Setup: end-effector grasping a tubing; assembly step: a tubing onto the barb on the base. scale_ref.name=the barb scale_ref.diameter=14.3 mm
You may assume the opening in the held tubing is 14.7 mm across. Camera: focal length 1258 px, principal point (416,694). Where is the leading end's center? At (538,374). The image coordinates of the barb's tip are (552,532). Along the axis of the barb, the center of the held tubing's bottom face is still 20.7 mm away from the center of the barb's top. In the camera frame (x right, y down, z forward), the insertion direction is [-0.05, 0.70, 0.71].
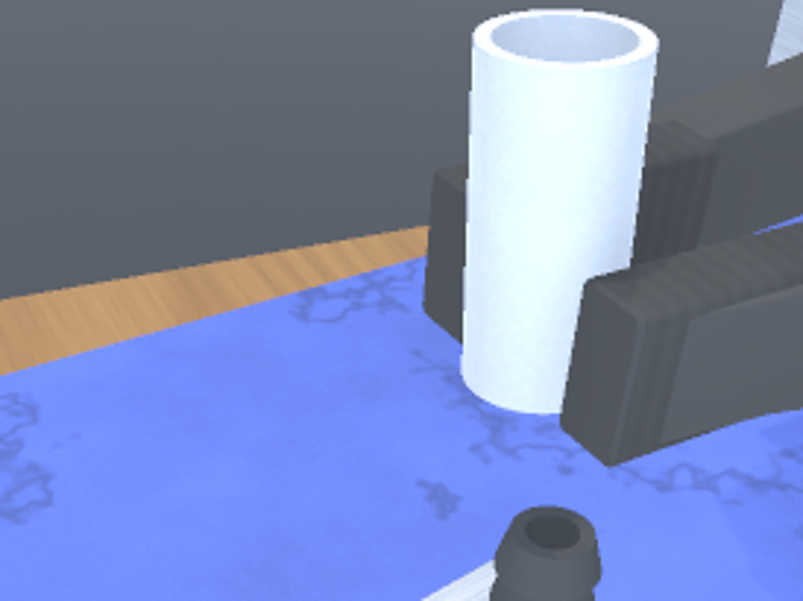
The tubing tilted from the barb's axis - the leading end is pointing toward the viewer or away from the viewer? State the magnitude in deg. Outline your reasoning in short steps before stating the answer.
Leading end at (538,374)
30 mm back along its center line: (559,110)
If it were straight, that would be at (572,113)
The difference has a component of 1.6 px away from the viewer
At about 3.72 px/mm, that's 1.6 / 3.72 = 0.4 mm
Its upper end leans asin(0.4 / 30) = 1° that way, so its leading end points toward the viewer
Answer: Toward, 1 degree
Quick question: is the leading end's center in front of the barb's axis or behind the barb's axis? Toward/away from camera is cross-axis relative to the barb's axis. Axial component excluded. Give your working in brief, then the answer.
Leading end at (538,374), barb at (552,532)
Gap along the axis ≈ 20.7 mm
Pushed straight on, it lands at (519,515)
Its miss has a component of 12.0 px away from the viewer
Scale that way ≈ 4.7 px/mm
Offset = 12.0 / 4.7 = 2.6 mm
Answer: Behind
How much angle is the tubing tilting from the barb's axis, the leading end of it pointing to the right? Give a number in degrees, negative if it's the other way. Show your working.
Leading end at (538,374)
30 mm back along its center line: (559,110)
If it were straight, that would be at (572,113)
The difference has a component of 13.4 px to the left
At about 9.86 px/mm, that's 13.4 / 9.86 = 1.4 mm
Its upper end leans asin(1.4 / 30) = 3° that way, so its leading end points to the right
Answer: 3
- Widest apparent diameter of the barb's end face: 87 px
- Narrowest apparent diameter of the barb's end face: 53 px
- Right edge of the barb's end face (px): (596,537)
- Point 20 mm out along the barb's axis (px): (574,395)
